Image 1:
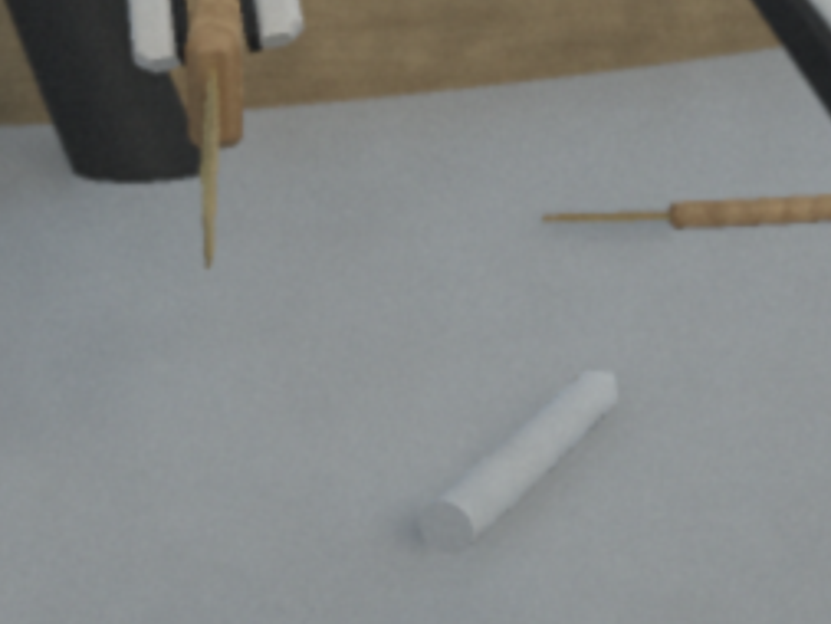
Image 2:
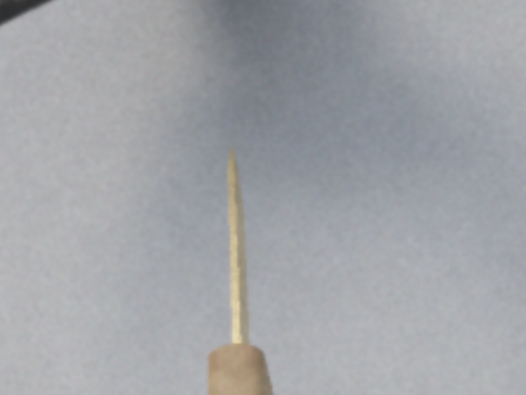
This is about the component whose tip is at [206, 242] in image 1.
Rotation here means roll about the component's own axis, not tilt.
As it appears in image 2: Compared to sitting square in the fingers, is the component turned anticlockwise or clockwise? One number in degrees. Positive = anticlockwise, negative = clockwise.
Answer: 10.9

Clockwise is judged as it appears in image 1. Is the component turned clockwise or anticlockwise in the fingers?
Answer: Clockwise
